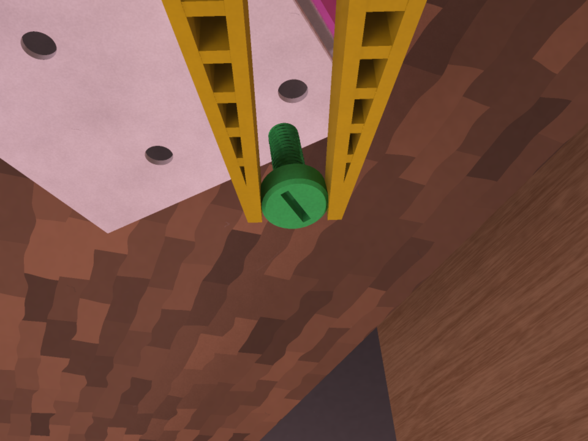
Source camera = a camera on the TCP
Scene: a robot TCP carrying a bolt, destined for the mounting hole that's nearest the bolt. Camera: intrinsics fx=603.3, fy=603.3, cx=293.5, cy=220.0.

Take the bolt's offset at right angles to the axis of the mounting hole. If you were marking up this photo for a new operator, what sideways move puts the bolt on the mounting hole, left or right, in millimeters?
Right, 4.6 mm

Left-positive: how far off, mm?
4.6 mm

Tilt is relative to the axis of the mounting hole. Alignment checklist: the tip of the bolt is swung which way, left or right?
left

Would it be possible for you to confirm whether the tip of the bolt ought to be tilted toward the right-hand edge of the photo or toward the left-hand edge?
It ought to be tilted toward the right-hand edge.

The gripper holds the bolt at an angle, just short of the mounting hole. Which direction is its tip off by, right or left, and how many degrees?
Left, 3 degrees

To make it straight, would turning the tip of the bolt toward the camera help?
Yes
